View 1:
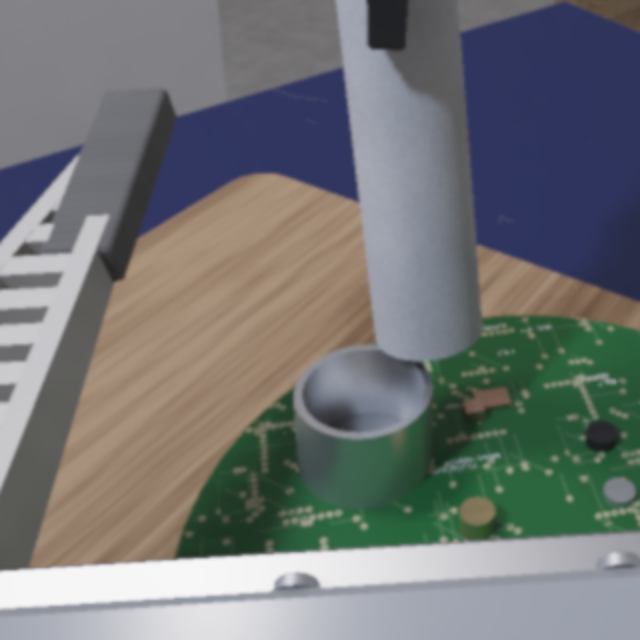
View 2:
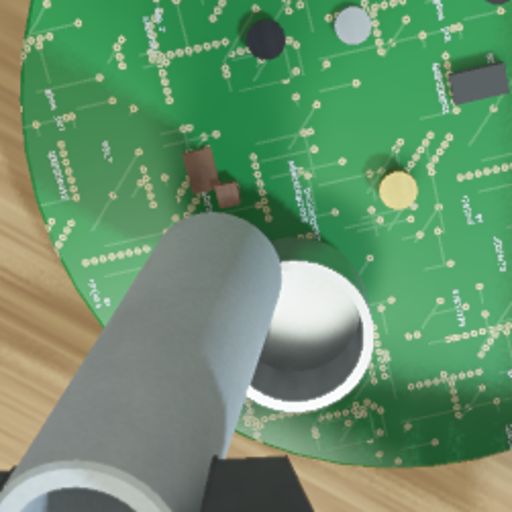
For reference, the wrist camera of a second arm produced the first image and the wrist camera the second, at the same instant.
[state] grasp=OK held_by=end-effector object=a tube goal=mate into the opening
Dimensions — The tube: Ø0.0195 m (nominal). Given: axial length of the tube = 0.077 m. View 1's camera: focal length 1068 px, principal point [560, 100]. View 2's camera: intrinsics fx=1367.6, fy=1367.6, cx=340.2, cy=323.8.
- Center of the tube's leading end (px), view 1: [429, 330]
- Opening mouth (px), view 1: [364, 389]
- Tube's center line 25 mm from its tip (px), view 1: [417, 207]
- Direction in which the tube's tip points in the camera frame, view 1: [0.04, 0.94, 0.35]
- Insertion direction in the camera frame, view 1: [-0.06, 0.90, 0.44]
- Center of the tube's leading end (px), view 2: [216, 275]
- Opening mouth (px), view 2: [295, 337]
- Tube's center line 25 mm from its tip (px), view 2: [184, 342]
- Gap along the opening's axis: 4 mm
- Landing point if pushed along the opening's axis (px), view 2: [217, 269]
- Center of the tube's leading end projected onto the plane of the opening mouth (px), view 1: [429, 346]
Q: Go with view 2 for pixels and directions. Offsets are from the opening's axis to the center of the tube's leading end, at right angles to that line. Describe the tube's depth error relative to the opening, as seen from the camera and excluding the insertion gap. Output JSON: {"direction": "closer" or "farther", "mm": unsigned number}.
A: {"direction": "closer", "mm": 9}
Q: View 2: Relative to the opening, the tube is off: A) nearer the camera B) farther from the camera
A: A
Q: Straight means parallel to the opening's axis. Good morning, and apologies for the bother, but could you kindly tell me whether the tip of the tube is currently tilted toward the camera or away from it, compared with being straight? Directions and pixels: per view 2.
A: Toward
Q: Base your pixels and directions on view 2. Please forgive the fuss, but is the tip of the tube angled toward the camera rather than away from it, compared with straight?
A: Yes
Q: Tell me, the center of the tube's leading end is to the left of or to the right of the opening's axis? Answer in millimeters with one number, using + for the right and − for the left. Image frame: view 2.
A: -13
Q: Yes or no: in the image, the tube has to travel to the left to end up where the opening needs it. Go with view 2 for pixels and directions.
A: No
